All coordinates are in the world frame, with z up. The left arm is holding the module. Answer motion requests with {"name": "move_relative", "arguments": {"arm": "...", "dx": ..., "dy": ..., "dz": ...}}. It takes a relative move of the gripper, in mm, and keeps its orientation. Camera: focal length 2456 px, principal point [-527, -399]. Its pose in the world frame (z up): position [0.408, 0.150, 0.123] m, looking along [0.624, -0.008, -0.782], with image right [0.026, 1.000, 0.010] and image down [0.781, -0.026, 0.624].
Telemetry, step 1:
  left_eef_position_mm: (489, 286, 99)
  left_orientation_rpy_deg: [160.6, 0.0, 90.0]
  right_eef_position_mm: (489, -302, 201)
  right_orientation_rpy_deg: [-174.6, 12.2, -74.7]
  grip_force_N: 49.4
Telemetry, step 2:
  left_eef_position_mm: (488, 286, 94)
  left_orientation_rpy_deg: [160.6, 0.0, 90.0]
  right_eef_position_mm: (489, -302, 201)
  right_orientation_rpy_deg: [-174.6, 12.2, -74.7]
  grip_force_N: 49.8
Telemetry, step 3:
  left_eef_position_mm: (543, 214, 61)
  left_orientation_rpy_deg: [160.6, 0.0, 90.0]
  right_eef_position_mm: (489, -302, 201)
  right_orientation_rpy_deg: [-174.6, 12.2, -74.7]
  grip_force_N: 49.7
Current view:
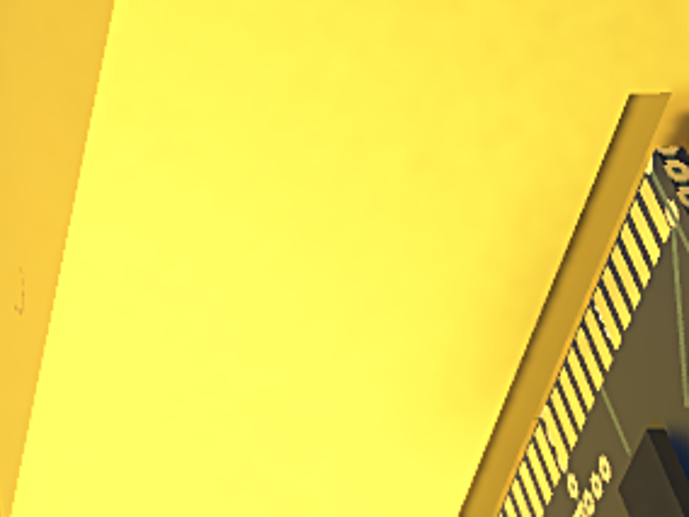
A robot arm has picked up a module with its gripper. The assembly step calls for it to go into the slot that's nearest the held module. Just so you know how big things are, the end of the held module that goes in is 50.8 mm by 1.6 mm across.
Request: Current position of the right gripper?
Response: (489, -302, 201)
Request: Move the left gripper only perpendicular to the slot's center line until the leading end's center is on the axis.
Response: {"name": "move_relative", "arguments": {"arm": "left", "dx": 0, "dy": 0, "dz": 0}}
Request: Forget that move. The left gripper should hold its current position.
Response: {"name": "move_relative", "arguments": {"arm": "left", "dx": 0, "dy": 0, "dz": 0}}
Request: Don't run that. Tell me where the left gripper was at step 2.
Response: (488, 286, 94)
